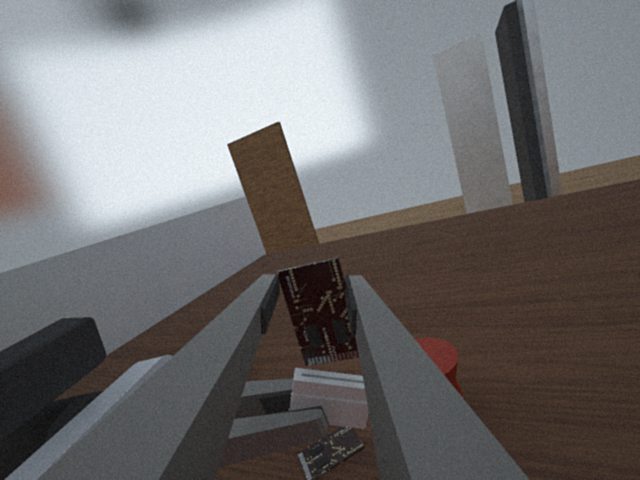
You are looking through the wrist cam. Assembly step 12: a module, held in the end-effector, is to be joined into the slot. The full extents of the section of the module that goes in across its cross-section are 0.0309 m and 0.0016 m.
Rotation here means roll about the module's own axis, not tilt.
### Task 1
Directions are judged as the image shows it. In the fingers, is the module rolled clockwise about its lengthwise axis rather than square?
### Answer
Yes
